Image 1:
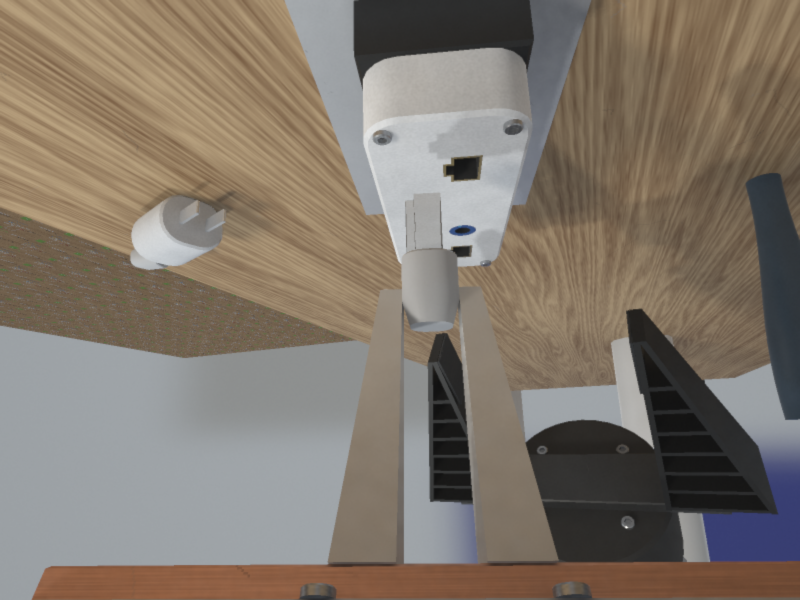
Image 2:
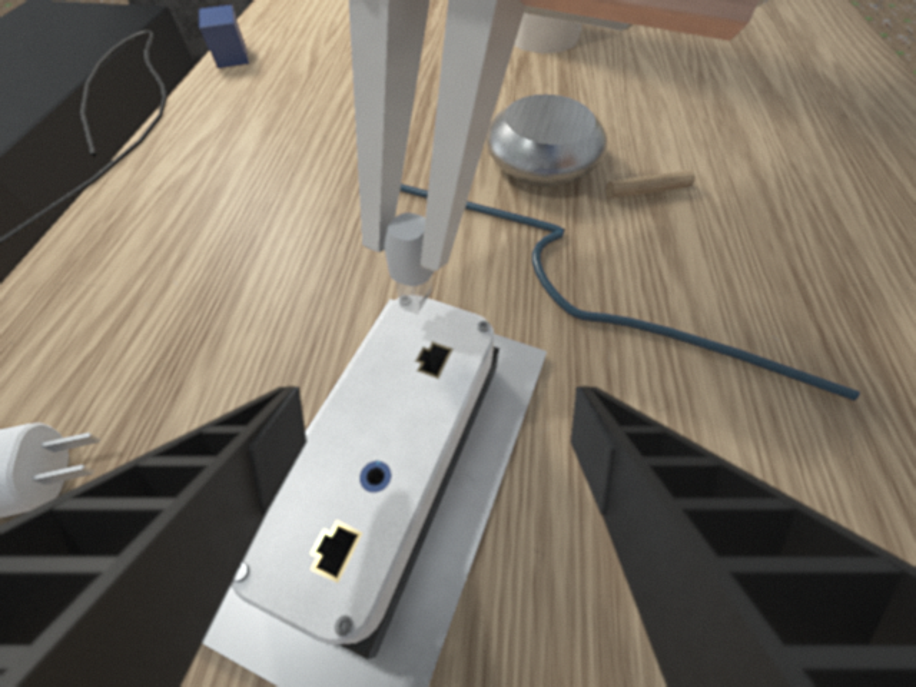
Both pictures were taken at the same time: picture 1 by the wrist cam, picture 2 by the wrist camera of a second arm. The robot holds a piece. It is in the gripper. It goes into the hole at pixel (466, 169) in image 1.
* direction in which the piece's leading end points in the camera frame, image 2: [0.00, 0.56, 0.83]
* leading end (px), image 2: (416, 299)
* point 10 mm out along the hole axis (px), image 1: (468, 201)
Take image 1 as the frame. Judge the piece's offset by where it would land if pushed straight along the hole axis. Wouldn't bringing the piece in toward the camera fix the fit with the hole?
No
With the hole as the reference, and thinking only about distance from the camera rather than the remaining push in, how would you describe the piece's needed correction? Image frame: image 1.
Further from the camera
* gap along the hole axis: 15.3 mm
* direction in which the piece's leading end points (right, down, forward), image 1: [-0.02, -0.96, 0.27]
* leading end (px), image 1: (427, 203)
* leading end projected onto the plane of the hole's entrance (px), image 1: (424, 150)
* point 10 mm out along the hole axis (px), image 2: (434, 344)
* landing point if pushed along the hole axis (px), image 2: (420, 325)
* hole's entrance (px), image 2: (435, 359)
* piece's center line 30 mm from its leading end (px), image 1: (431, 317)
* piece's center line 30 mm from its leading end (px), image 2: (408, 232)
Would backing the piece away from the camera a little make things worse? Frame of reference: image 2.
Yes
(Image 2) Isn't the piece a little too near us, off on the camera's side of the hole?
No
